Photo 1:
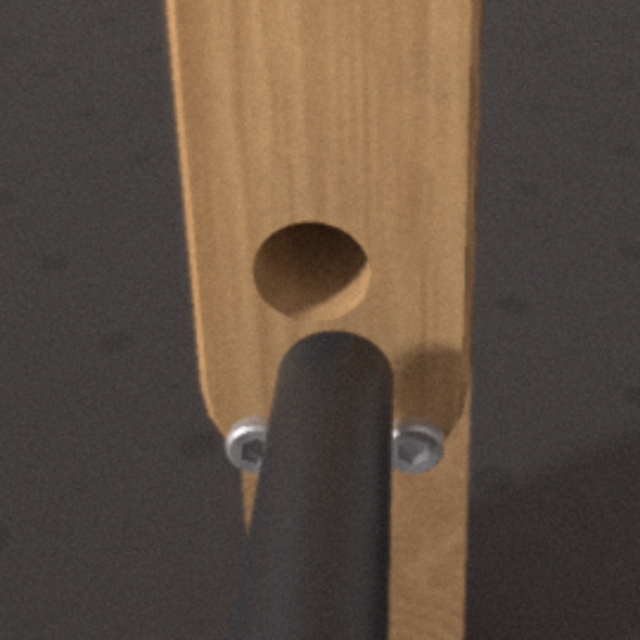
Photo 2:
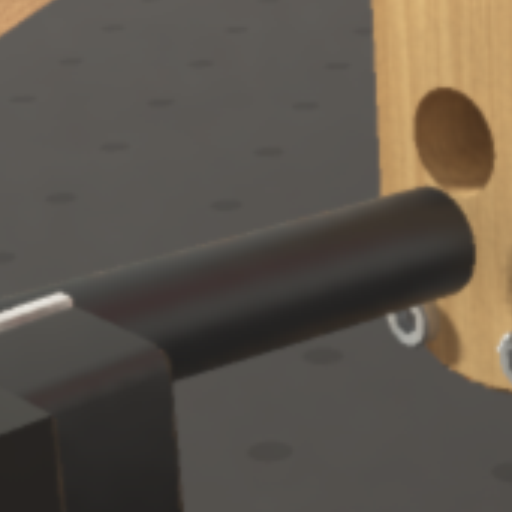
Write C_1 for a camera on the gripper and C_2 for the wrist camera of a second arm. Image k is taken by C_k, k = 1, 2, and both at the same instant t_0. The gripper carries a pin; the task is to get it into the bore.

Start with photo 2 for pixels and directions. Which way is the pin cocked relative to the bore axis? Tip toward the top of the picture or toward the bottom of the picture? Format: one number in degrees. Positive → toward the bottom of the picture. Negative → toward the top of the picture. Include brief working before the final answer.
Tip at (435, 240)
30 mm back along its center line: (190, 311)
If it were straight, that would be at (191, 325)
The difference has a component of 13.7 px toward the top of the picture
At about 11.46 px/mm, that's 13.7 / 11.46 = 1.2 mm
Its back end leans asin(1.2 / 30) = 2° that way, so its tip points toward the bottom of the picture
Answer: +2
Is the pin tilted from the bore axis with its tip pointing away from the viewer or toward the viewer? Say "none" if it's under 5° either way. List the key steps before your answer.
Tip at (435, 240)
30 mm back along its center line: (190, 311)
If it were straight, that would be at (191, 325)
The difference has a component of 2.8 px toward the viewer
At about 6.23 px/mm, that's 2.8 / 6.23 = 0.4 mm
Its back end leans asin(0.4 / 30) = 1° that way, so its tip points away from the viewer
Answer: none
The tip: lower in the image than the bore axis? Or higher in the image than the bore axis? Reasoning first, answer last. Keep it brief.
Tip at (435, 240), bore at (453, 141)
Gap along the axis ≈ 5.2 mm
Pushed straight in, it lands at (473, 227)
Its miss has a component of 87.8 px toward the bottom of the picture
Scale that way ≈ 10.32 px/mm
Offset = 87.8 / 10.32 = 8.5 mm
Answer: Lower
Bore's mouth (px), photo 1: (311, 272)
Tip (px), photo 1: (335, 380)
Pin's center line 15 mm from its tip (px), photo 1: (324, 493)
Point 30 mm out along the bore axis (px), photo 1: (278, 511)
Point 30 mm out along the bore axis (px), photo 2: (215, 216)
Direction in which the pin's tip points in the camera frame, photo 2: [0.83, -0.13, 0.55]
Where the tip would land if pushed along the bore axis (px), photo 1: (338, 345)
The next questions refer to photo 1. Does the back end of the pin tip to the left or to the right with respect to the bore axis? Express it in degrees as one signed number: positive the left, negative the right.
0
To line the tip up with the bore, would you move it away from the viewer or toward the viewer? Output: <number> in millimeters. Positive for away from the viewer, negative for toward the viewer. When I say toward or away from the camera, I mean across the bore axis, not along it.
-8.0
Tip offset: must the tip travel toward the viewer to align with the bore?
Yes
